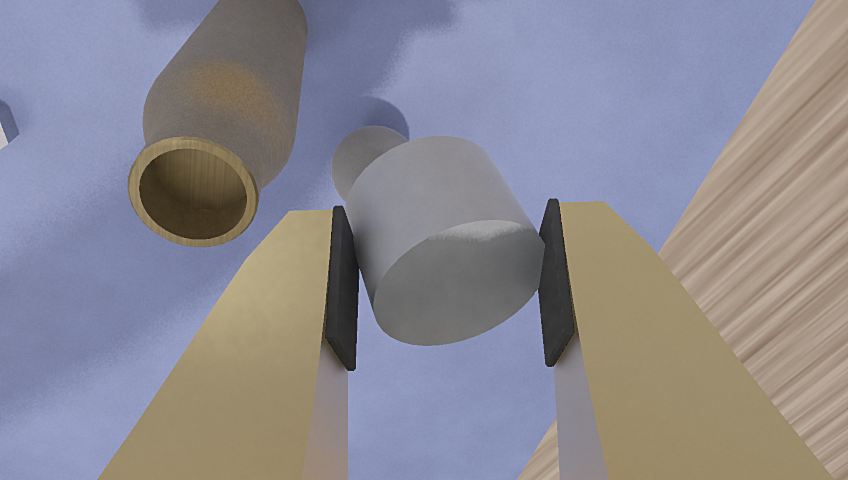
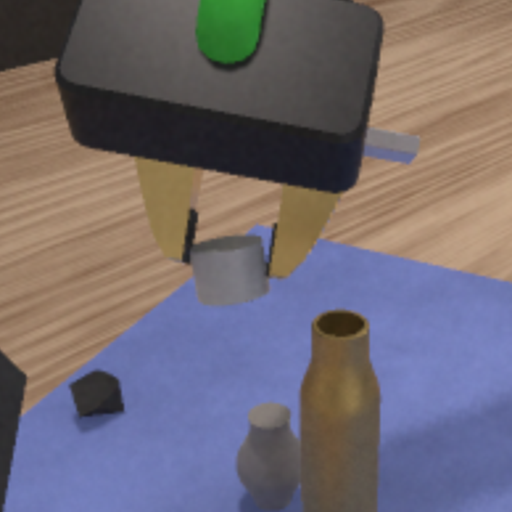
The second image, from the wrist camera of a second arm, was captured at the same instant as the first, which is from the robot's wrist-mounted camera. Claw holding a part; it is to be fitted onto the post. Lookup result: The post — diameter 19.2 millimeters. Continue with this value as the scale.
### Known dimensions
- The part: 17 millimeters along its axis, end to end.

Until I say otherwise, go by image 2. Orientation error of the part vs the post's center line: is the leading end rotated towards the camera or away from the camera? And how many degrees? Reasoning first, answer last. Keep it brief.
If it were straight, the part would be seen about 60° from end-on
It's seen about 75° from end-on
Its rear end leans 75 - 60 = 15° away from the camera, so its leading end points towards the camera
Answer: towards, 15°
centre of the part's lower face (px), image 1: [423, 201]
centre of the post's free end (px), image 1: [193, 196]
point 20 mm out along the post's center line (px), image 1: [164, 269]
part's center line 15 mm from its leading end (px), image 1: [457, 276]
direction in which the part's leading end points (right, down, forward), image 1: [-0.29, -0.69, 0.66]
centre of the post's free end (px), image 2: [340, 323]
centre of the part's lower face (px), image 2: [234, 295]
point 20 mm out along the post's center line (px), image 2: [340, 270]
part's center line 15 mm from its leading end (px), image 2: [226, 250]
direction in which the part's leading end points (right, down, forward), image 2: [0.11, 0.94, 0.32]
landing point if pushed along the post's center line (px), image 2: [236, 320]
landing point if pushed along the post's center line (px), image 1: [415, 173]
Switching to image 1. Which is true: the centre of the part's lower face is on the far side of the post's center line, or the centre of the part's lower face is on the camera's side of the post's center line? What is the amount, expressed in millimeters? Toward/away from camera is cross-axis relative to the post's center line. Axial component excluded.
camera's side, 6.9 mm
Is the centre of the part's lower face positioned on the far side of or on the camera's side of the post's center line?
camera's side
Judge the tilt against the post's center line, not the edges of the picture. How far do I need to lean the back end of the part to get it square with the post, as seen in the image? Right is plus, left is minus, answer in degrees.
-12°
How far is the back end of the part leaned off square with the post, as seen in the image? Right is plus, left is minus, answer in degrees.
12°
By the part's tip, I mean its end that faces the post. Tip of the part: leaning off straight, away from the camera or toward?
Toward
